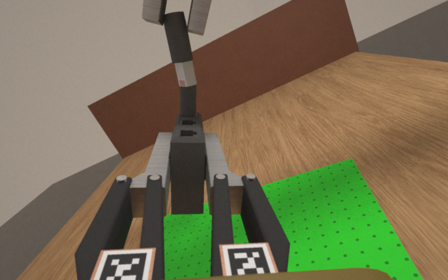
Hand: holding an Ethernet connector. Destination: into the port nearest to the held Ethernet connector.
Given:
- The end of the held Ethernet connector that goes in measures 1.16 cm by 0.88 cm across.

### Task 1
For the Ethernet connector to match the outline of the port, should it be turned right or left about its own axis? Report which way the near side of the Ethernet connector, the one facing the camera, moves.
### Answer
left
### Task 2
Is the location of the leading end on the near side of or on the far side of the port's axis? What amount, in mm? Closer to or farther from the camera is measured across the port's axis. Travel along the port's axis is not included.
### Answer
Hard to tell from this view: somewhere between 5 mm to the near side and 7 mm to the far side. A closer look or another angle would help.
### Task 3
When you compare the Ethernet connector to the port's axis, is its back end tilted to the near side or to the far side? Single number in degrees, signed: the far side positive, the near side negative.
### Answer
-0.8
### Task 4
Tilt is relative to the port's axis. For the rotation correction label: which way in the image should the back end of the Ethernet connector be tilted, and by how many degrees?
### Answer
Right, 12.0°
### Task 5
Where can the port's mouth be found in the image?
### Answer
[187, 122]
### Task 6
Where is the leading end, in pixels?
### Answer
[187, 85]
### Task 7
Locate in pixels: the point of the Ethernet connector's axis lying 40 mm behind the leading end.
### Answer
[173, 18]
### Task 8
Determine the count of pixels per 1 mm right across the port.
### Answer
1.5
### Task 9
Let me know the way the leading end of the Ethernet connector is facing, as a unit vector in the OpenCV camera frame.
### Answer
[0.16, 0.93, 0.34]
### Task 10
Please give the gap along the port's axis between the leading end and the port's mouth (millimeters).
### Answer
25 mm
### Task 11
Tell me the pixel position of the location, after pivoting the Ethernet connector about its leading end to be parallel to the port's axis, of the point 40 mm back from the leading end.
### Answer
[187, 17]
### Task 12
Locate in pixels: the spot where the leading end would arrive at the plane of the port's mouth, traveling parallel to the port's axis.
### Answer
[187, 123]
